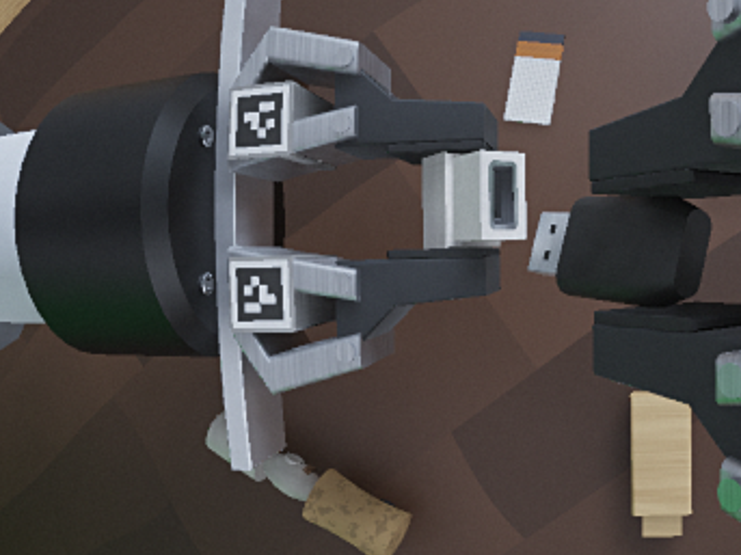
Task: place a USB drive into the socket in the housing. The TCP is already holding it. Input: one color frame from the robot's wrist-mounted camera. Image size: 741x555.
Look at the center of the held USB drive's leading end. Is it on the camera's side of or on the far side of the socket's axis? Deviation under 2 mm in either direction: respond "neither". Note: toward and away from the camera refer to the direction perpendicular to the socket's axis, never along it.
far side

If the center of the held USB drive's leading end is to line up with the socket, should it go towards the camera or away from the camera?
towards

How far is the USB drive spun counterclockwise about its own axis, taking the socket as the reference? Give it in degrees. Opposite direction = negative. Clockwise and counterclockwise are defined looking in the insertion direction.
-16

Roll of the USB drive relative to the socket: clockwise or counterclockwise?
clockwise

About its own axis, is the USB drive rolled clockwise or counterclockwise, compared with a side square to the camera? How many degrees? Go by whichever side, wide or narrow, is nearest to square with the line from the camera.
clockwise, 12°

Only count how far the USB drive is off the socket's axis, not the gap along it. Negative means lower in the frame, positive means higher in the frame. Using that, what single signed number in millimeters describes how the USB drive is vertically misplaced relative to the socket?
-10.8 mm

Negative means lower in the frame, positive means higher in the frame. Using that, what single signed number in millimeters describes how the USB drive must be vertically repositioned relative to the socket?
+10.8 mm

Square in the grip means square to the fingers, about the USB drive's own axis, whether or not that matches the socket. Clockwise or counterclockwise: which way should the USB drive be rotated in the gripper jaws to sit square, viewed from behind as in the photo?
Counterclockwise

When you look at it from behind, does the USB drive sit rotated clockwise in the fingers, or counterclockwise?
clockwise

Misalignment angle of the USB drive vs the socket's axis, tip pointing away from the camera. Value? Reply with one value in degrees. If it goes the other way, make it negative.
0

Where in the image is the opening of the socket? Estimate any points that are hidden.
(503, 195)

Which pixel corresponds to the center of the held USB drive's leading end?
(542, 244)

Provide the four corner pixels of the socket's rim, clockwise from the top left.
(492, 165), (513, 166), (514, 225), (493, 225)

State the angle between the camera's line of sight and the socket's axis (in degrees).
31°

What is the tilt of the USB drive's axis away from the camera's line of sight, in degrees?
34°

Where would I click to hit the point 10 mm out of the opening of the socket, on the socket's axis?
(529, 191)

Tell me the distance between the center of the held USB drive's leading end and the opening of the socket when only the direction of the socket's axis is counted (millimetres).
7.4 mm

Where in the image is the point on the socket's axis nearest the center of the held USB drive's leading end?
(522, 192)

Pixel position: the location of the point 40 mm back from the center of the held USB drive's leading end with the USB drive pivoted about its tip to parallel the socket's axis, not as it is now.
(682, 238)

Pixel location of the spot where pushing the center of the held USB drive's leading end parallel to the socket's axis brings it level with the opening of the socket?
(523, 245)

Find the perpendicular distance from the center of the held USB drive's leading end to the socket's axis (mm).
11.4 mm
